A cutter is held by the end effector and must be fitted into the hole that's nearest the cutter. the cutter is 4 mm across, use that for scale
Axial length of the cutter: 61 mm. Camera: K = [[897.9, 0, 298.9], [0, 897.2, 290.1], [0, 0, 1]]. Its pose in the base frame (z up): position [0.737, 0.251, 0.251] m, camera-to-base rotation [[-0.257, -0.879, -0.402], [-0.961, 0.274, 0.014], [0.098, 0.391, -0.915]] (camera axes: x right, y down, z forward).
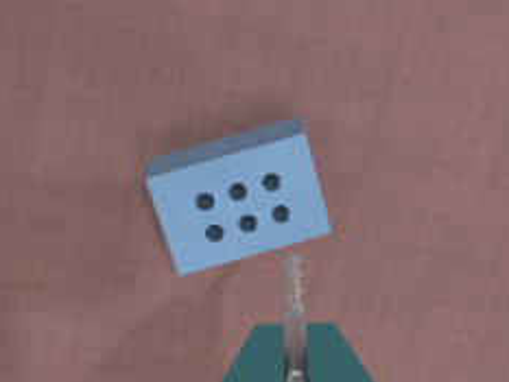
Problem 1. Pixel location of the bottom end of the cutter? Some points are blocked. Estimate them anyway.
(292, 258)
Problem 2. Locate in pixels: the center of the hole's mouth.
(280, 214)
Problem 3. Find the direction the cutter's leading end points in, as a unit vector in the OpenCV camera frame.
[-0.02, -0.37, 0.93]
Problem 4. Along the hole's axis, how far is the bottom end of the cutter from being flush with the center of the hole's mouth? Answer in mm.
38.9 mm
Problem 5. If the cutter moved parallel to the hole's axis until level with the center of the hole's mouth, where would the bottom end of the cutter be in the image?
(279, 207)
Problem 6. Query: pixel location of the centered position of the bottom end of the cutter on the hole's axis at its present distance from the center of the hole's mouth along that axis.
(294, 267)
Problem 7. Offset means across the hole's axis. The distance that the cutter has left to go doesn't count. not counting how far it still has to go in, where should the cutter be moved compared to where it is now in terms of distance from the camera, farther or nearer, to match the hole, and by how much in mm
farther, 2.1 mm
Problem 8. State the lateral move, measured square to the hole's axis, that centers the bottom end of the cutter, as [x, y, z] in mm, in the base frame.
[-2.1, 0.3, 0.0]
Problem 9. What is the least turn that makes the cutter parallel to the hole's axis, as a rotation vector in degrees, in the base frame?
[4, -2, 0]
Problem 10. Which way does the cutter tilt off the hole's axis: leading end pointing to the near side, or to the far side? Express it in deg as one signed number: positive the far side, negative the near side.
2
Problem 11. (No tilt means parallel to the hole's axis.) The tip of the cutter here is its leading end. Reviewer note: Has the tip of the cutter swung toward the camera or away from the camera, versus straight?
The tip has swung 2° away from the camera.
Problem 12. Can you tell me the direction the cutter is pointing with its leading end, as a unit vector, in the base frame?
[-0.04, -0.07, -1.00]
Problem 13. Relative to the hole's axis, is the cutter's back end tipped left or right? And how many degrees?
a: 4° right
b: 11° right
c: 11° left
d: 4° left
d
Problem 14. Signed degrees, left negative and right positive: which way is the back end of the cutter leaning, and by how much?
-4°
